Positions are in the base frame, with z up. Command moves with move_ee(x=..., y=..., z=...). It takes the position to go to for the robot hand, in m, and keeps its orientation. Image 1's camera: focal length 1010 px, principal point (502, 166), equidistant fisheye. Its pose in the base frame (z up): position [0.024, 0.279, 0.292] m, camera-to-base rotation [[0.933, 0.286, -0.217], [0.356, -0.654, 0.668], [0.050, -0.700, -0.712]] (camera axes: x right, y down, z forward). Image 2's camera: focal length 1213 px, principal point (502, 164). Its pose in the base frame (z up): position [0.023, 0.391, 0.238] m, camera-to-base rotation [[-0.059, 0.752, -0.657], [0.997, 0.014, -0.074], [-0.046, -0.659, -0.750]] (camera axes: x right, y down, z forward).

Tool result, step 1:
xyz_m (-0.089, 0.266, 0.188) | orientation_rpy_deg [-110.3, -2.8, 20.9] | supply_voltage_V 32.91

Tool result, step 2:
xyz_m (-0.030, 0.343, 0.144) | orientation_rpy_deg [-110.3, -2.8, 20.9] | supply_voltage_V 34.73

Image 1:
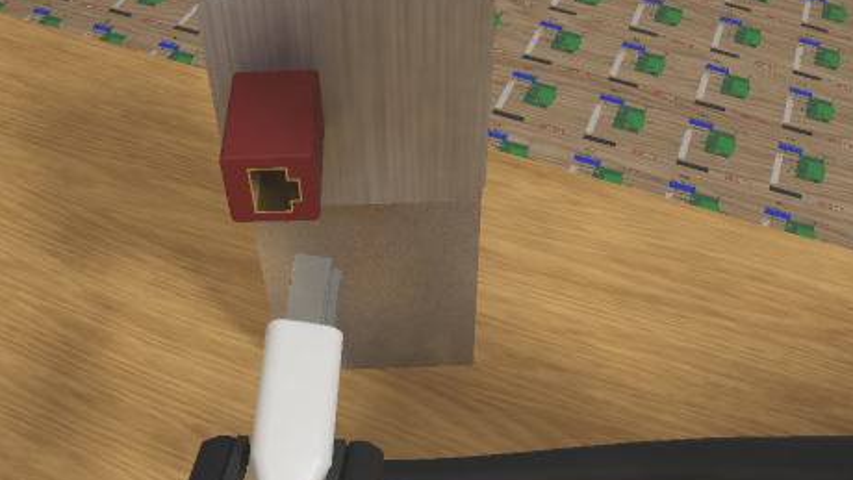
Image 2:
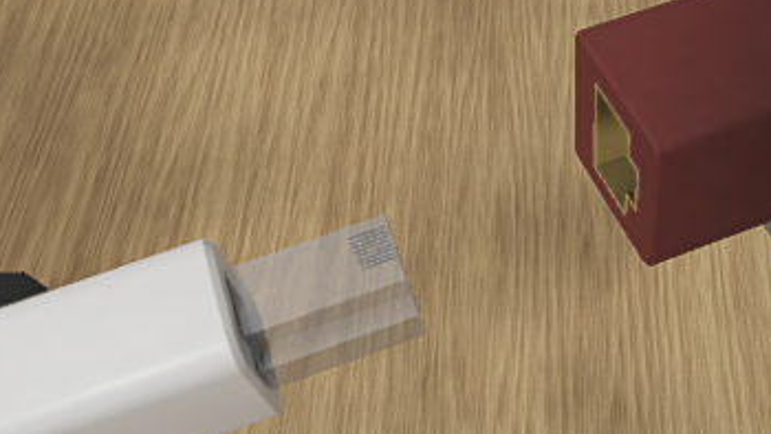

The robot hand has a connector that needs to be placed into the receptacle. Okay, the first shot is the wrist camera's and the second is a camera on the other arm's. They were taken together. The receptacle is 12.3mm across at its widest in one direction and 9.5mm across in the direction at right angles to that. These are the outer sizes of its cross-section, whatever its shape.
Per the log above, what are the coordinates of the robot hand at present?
(-0.030, 0.343, 0.144)

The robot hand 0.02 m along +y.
move_ee(x=-0.030, y=0.363, z=0.144)

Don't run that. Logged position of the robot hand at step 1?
(-0.089, 0.266, 0.188)

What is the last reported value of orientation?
[-110.3, -2.8, 20.9]
